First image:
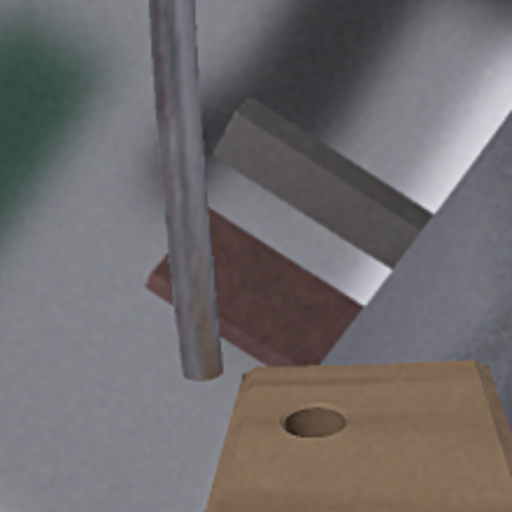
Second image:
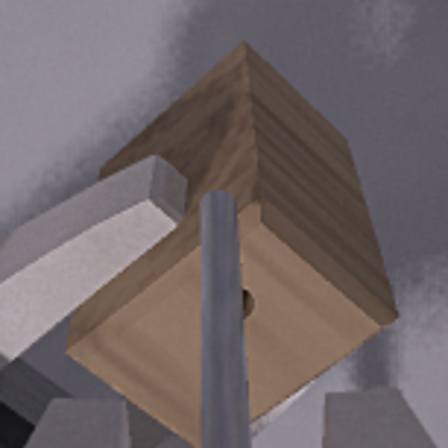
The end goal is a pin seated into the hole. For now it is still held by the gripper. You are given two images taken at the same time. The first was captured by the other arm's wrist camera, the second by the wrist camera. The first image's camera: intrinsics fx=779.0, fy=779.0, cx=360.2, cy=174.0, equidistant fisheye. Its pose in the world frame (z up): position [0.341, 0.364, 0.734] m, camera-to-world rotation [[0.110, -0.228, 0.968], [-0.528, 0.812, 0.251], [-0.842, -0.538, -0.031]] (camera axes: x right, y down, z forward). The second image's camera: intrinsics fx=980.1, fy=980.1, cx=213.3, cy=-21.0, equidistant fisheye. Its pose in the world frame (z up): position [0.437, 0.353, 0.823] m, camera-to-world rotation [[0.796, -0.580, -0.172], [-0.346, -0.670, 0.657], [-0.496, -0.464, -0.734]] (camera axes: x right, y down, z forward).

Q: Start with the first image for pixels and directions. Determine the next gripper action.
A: Move the pin 9.6 mm to the right and 10.2 mm nearer to the camera. Then guide it straight in.
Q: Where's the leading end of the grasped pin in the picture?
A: (203, 371)
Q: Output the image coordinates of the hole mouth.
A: (314, 419)
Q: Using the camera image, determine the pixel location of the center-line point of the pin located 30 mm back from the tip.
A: (174, 55)
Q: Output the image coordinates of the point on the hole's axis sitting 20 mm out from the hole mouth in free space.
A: (301, 192)
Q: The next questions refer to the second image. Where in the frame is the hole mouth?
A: (232, 306)
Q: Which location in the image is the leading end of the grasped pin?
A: (218, 205)
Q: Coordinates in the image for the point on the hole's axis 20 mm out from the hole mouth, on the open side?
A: (237, 422)
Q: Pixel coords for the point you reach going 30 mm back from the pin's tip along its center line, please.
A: (224, 387)
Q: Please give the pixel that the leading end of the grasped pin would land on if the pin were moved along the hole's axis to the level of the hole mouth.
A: (218, 204)
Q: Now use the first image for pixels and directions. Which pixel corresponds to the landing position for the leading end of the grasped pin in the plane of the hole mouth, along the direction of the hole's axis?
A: (203, 374)
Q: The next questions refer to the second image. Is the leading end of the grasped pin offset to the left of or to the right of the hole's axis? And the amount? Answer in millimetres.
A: left, 1.1 mm
